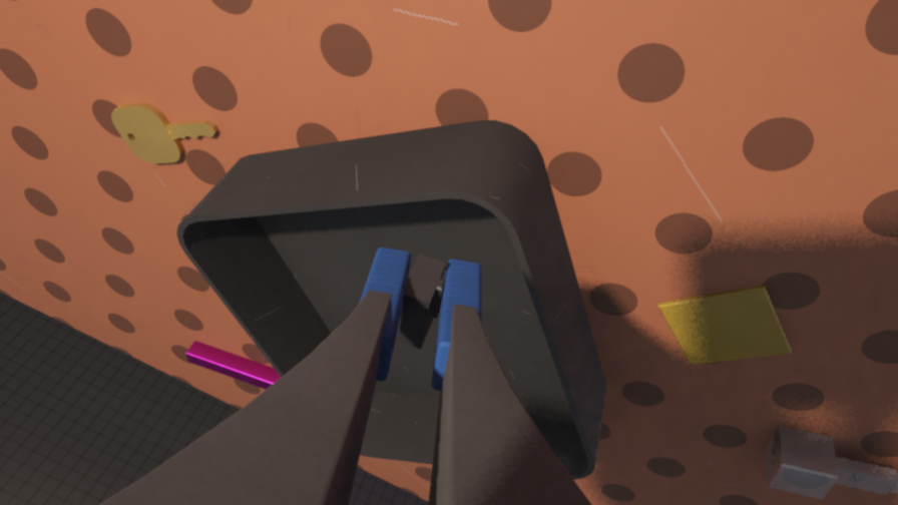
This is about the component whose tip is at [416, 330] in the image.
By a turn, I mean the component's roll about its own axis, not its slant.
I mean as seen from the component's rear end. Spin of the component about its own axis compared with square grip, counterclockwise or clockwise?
Clockwise

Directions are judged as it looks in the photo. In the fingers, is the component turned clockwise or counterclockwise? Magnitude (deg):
12° clockwise

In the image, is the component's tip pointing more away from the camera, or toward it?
Away
